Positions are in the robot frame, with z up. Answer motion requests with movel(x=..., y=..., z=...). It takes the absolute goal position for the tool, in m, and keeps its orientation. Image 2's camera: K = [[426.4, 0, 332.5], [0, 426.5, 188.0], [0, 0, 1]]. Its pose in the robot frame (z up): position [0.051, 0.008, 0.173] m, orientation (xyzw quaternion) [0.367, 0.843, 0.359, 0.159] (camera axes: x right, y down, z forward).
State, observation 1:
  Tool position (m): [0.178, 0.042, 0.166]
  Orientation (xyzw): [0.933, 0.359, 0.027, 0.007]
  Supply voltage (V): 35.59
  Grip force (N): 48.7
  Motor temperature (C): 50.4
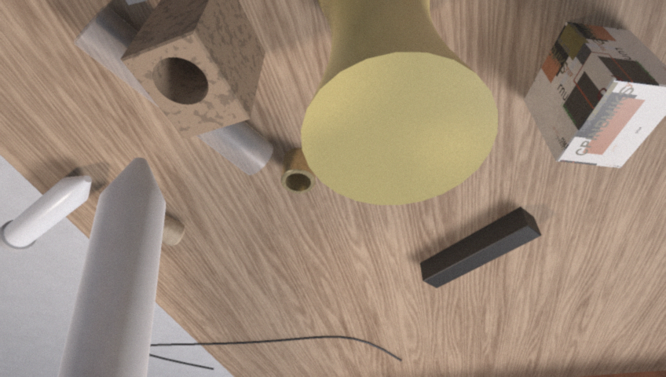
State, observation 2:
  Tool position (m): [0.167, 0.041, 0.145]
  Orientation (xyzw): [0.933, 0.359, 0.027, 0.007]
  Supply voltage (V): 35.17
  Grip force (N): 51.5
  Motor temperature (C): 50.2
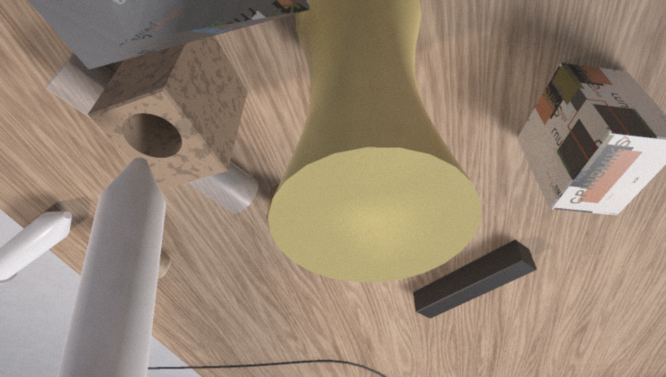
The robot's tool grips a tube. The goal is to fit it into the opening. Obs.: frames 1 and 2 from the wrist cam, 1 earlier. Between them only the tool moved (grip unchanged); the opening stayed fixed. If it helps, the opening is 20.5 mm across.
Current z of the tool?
0.145 m
